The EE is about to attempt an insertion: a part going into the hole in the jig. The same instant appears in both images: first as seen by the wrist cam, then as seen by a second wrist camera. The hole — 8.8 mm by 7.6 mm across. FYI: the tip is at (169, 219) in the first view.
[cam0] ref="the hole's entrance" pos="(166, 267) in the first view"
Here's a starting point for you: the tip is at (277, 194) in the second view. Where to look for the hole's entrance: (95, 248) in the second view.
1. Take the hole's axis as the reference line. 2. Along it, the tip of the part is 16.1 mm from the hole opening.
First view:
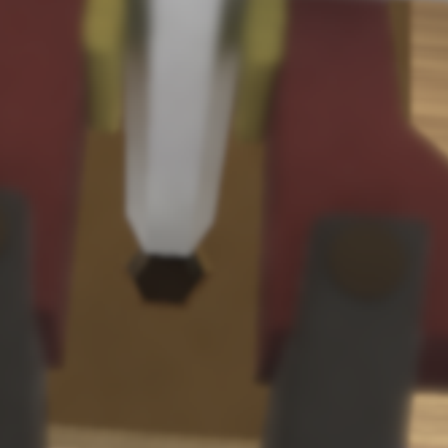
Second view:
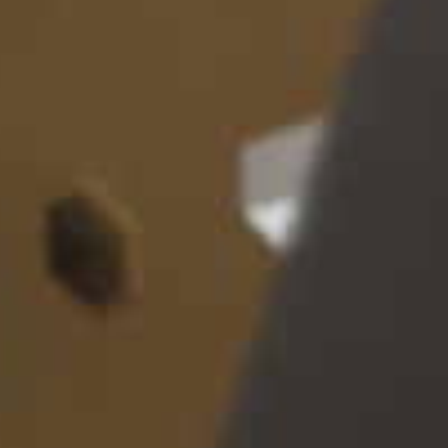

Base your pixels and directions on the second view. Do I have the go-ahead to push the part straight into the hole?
Yes. It's lined up and straight, so push it straight in.
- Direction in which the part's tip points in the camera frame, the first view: [-0.06, 0.46, 0.89]
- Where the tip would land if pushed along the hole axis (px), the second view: (95, 248)
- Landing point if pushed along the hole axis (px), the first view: (166, 267)
